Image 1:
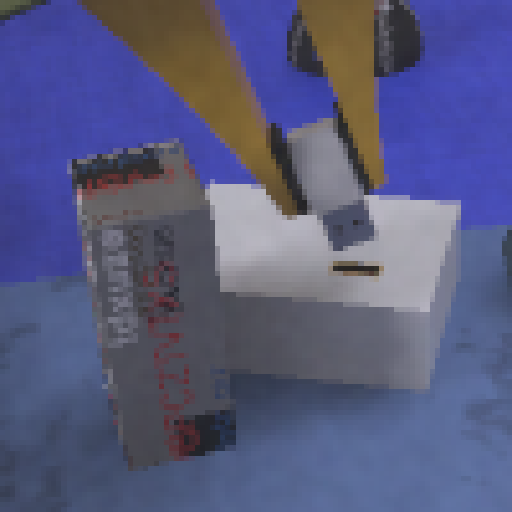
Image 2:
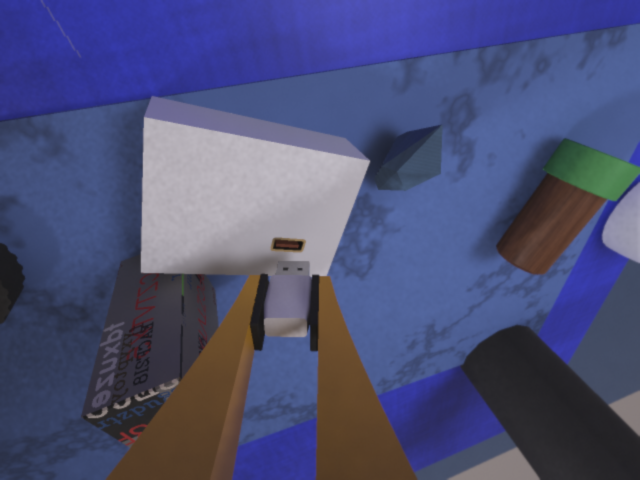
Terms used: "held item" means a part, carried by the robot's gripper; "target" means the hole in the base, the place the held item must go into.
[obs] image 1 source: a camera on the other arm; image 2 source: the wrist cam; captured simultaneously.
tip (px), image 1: (355, 241)
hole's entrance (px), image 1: (355, 269)
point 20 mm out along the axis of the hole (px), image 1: (354, 203)
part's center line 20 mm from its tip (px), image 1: (328, 174)
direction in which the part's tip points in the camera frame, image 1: [0.34, 0.76, 0.55]
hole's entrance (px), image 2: (288, 245)
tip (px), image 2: (294, 265)
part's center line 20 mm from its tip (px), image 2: (289, 299)
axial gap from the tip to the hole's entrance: 10.1 mm
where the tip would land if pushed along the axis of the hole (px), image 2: (288, 250)
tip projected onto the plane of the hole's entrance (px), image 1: (355, 274)
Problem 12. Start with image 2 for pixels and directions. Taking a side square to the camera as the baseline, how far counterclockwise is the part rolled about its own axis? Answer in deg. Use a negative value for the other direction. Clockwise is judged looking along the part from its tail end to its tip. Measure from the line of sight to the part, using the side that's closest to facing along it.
8.0
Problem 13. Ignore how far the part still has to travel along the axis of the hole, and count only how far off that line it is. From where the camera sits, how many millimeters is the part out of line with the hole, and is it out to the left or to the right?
0.8 mm, to the left
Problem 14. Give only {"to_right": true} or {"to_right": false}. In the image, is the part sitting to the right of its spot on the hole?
{"to_right": false}
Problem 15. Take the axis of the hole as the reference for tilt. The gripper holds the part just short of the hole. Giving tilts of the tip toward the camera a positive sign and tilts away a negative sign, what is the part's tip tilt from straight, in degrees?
-11.1°
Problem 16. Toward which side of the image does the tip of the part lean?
Right
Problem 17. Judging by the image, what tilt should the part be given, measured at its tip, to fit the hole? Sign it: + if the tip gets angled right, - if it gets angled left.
-15.8°
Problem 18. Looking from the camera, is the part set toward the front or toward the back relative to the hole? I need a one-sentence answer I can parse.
It is set toward the back.
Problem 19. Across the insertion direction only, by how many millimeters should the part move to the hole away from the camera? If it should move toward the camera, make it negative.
-2.4 mm
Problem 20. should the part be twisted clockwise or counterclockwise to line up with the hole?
clockwise
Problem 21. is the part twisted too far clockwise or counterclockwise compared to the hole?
counterclockwise
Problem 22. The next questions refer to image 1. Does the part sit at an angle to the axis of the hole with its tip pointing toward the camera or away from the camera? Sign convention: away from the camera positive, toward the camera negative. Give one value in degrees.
-5.5
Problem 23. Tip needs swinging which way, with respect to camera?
Away from the camera.
